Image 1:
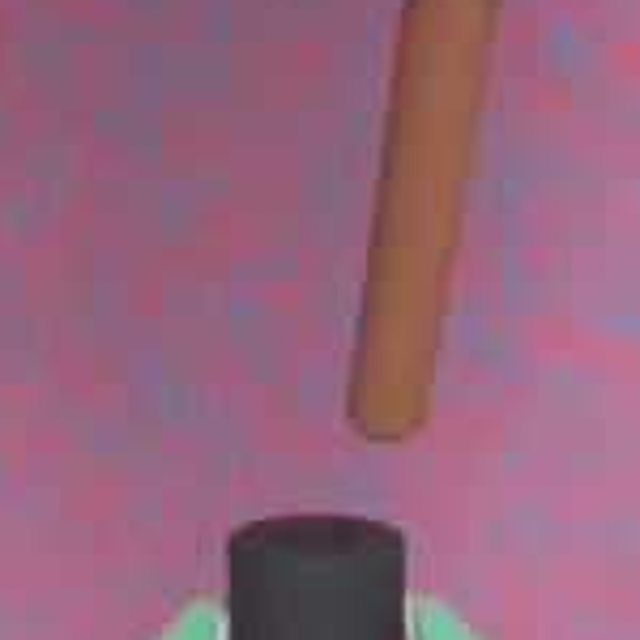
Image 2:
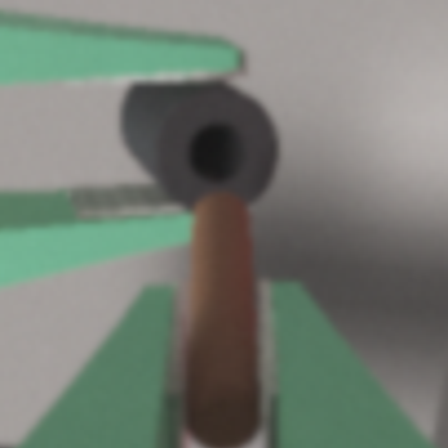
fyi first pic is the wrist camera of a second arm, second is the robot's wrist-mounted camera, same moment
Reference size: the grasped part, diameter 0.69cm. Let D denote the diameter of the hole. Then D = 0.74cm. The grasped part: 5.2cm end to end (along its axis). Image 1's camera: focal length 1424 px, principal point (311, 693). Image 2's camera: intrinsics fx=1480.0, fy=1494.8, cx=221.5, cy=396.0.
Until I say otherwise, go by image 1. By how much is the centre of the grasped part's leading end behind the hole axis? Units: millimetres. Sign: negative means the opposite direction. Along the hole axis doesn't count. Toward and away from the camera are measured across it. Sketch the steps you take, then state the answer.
Image 1: tip at (383, 430), hole at (316, 535)
Image 2: tip at (221, 217), hole at (217, 153)
Let g be the gap along the axis, d the offset away from image 1's camera, and s the offset to the right in image 1
s ≈ 5.8 mm
In image 1 it looks 8.9 mm out along the axis: 0.96 g + 0.27 d - 0.01 s = 8.9
In image 2 it looks 4.9 mm out along the axis: 0.27 g + 0.75 d + 0.61 s = 4.9
Solving: g = 9.8 mm, d = -1.7 mm
So: -1.7
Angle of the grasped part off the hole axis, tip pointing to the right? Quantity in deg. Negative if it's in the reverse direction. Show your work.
Tip at (383, 430)
30 mm back along its center line: (443, 52)
If it were straight, that would be at (388, 43)
The difference has a component of 51.4 px to the right
At about 13.29 px/mm, that's 51.4 / 13.29 = 3.9 mm
Its rear end leans asin(3.9 / 30) = 7° that way, so its tip points to the left
So: -7
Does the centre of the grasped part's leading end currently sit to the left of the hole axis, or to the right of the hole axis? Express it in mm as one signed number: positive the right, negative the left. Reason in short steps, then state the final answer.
Tip at (383, 430), hole at (316, 535)
Gap along the axis ≈ 9.8 mm
Pushed straight in, it lands at (382, 540)
Its miss has a component of 66.1 px to the right
Scale that way ≈ 11.33 px/mm
Offset = 66.1 / 11.33 = 5.8 mm
So: +5.8
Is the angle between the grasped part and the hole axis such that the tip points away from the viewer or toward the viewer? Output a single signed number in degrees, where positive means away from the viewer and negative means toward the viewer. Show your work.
If it were straight, the grasped part would be seen about 79° from end-on
It's seen about 67° from end-on
Its rear end leans 79 - 67 = 12° toward the viewer, so its tip points away from the viewer
So: +12
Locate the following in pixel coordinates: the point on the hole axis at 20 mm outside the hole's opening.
(314, 304)
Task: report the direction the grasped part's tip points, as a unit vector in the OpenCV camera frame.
[-0.12, 0.82, 0.56]
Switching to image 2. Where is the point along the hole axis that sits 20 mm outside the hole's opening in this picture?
(255, 183)
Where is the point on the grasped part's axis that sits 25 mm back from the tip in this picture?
(222, 301)
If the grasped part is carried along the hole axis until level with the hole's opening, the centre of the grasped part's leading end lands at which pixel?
(204, 201)
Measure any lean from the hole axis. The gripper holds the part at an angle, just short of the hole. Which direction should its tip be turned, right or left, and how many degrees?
Left, 12 degrees
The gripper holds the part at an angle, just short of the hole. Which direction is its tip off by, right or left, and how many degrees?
Right, 12 degrees
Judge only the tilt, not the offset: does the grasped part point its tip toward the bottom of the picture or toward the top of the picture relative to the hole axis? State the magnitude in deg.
7° up
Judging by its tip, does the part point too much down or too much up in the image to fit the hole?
up
